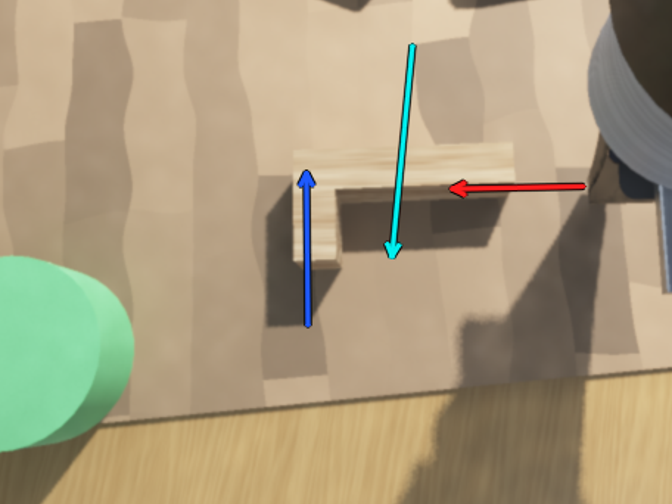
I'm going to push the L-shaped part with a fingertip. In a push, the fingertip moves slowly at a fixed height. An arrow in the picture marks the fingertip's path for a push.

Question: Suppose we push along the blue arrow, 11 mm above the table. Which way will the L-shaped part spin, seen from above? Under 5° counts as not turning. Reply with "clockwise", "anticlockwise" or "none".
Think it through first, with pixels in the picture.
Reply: The push goes from [308, 325] to [306, 173].
In the picture, it goes mostly up.
The center of mass is at [383, 187].
The push's line passes left of the center of mass.
Pushing up, left of the center of mass, turns it clockwise.
Answer: clockwise
